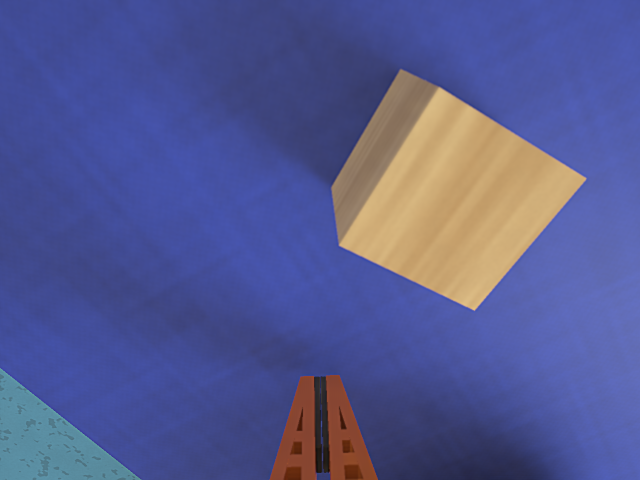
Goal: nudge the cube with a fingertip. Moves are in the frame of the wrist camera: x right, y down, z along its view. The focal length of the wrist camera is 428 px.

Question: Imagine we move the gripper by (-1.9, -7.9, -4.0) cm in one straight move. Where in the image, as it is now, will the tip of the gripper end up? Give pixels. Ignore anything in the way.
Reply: (230, 77)

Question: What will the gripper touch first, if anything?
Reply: Nothing
